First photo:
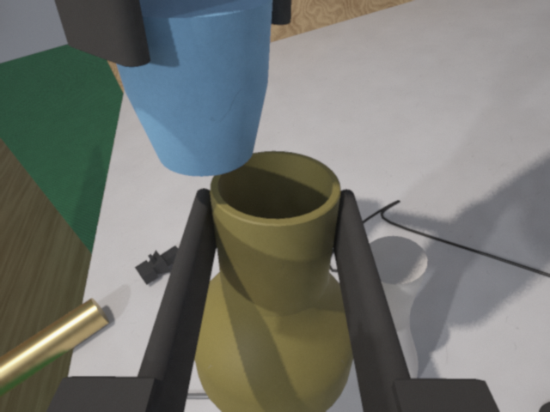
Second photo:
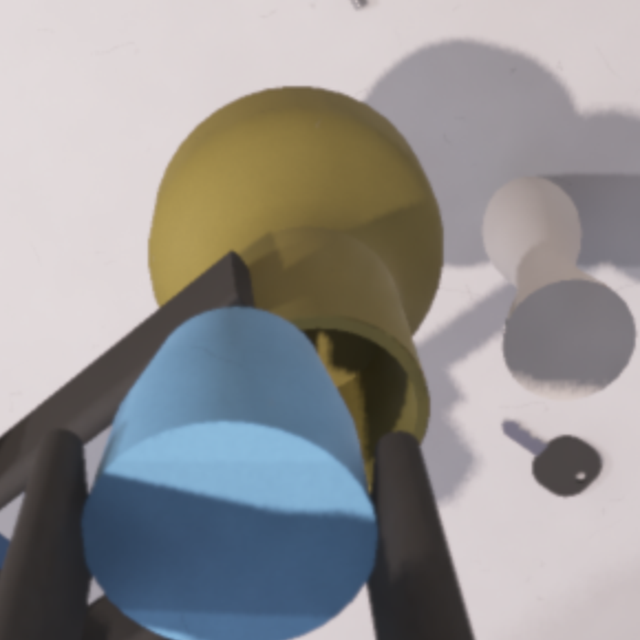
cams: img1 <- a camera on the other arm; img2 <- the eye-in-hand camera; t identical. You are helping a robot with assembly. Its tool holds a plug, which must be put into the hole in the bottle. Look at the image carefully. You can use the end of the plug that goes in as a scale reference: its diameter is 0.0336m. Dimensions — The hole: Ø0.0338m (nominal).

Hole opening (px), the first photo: (275, 182)
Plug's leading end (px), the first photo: (206, 148)
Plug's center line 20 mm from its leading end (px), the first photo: (197, 76)
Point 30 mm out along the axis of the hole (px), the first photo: (276, 82)
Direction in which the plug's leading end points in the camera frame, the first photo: [-0.01, 0.76, 0.65]
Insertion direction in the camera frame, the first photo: [-0.01, 0.79, 0.61]
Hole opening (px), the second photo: (315, 419)
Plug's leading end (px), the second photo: (238, 384)
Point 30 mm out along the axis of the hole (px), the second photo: (330, 528)
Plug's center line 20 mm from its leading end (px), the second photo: (233, 461)
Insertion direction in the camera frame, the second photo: [0.01, -0.58, 0.82]
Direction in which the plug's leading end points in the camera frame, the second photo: [0.05, -0.60, 0.80]
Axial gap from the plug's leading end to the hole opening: 12.1 mm
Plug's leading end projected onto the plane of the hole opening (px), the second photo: (237, 347)
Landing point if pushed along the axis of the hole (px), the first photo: (210, 185)
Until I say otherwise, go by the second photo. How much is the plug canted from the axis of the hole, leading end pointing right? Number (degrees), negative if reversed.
2
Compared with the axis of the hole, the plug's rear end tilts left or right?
Left
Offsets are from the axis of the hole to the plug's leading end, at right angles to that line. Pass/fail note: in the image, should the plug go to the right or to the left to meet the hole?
To the right
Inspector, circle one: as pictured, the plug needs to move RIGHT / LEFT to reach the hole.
Right
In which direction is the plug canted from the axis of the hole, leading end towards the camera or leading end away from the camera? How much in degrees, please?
1° towards
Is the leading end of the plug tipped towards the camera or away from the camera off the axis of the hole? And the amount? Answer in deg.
1° towards
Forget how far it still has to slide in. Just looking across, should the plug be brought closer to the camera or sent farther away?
farther away
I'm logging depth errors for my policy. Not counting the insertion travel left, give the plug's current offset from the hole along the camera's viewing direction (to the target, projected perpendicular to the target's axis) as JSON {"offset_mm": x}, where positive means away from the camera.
{"offset_mm": -14.7}
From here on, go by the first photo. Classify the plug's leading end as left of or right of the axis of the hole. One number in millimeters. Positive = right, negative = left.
-18.9
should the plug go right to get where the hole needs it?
yes
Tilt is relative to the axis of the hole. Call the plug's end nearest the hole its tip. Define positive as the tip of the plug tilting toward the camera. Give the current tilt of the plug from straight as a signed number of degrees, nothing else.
-3
